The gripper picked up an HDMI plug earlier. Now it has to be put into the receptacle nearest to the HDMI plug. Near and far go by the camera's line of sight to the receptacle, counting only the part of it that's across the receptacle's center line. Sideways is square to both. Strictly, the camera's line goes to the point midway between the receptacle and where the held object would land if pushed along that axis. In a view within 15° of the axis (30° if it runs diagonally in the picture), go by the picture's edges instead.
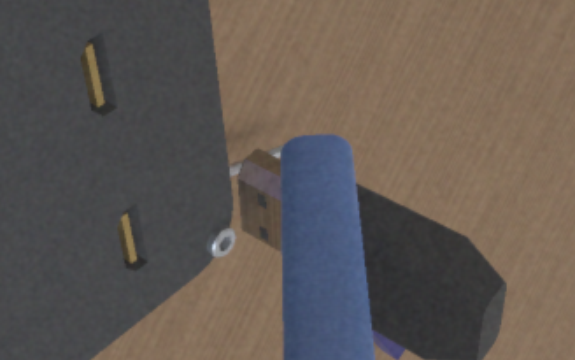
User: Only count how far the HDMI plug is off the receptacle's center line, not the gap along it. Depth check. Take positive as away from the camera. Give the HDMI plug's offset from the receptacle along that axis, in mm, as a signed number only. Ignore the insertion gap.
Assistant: +4.4
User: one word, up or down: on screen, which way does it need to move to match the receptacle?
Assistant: up
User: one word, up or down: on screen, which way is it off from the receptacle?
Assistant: down
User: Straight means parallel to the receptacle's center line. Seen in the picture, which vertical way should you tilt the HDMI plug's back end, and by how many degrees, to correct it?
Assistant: Down, 3°
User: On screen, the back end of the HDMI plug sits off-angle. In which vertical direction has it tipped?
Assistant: Up
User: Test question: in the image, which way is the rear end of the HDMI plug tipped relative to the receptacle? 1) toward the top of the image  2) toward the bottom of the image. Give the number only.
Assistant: 1
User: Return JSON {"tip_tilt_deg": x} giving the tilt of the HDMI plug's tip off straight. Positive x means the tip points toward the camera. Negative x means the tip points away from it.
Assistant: {"tip_tilt_deg": 5}
